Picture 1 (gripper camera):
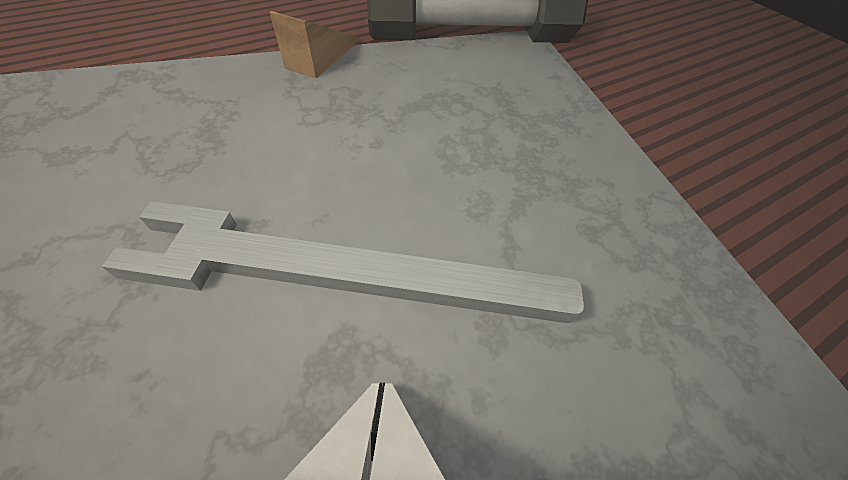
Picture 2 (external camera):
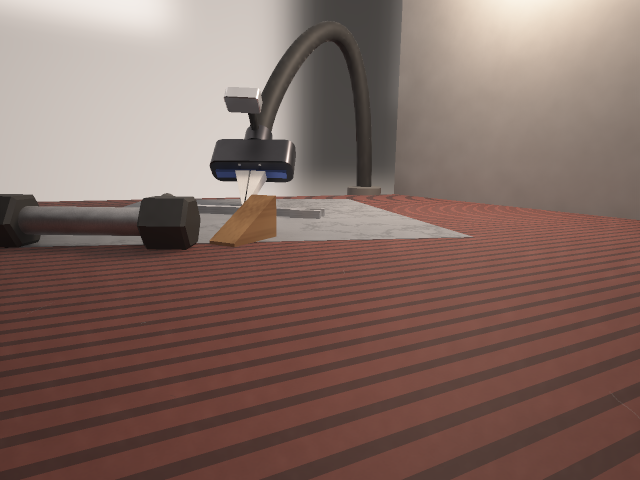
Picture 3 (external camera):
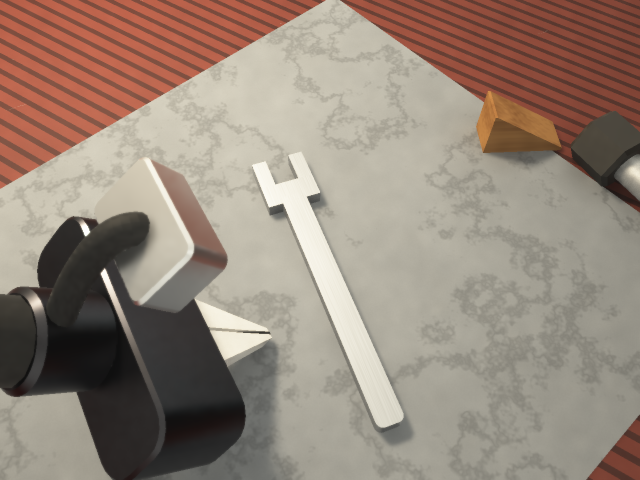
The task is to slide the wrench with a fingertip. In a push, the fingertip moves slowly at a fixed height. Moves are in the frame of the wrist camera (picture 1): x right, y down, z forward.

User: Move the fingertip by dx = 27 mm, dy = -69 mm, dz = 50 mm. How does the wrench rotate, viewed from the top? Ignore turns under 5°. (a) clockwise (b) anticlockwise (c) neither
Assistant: b

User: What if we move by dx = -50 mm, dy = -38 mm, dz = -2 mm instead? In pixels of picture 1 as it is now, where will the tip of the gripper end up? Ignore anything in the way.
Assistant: [254, 299]
